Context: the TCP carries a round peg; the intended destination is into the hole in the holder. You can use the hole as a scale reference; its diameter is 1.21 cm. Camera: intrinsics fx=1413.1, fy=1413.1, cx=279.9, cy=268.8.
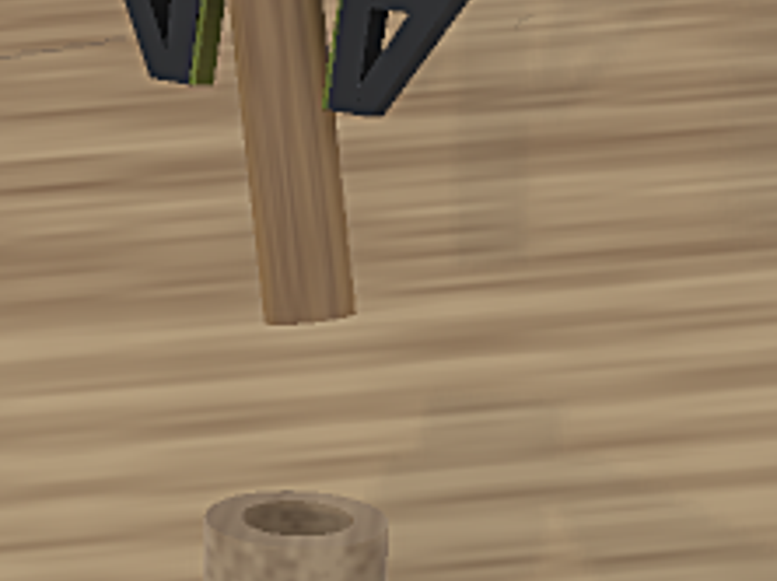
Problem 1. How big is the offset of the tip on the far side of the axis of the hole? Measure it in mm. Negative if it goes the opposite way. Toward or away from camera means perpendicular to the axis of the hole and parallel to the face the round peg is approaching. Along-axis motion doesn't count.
14.7
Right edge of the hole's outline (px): (353, 520)
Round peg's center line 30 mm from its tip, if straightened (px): (320, 56)
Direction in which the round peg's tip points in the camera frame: [0.11, 0.99, 0.08]

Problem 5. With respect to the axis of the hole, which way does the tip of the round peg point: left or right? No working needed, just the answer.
Right

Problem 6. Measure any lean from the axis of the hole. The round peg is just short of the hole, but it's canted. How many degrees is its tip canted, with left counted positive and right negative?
-8°
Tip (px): (310, 317)
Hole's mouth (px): (297, 517)
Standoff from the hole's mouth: 19.3 mm
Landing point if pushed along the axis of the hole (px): (304, 479)
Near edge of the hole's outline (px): (296, 535)
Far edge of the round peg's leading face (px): (310, 312)

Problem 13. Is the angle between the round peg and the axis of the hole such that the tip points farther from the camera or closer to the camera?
Closer

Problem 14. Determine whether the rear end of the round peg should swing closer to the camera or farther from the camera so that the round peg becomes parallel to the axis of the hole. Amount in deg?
Closer, 3°
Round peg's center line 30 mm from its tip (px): (282, 58)
